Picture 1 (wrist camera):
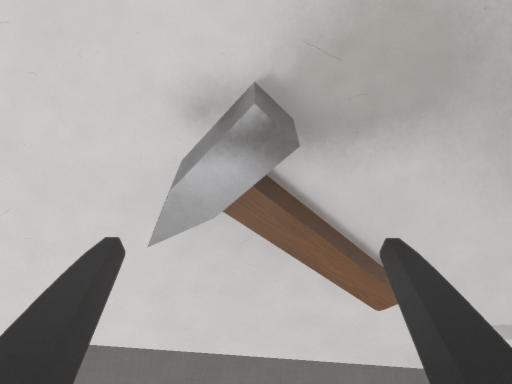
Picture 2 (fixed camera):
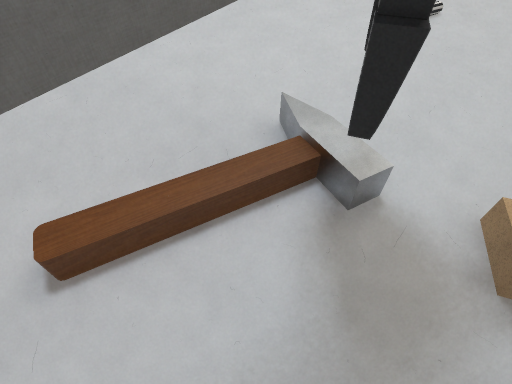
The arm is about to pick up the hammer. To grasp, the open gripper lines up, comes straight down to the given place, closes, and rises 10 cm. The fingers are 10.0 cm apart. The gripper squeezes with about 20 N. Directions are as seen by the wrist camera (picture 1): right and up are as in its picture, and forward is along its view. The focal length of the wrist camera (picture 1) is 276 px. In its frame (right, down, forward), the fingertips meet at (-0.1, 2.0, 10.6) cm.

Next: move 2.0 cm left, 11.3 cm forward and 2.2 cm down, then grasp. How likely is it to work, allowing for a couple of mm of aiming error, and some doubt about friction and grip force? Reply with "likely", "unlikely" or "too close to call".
unlikely
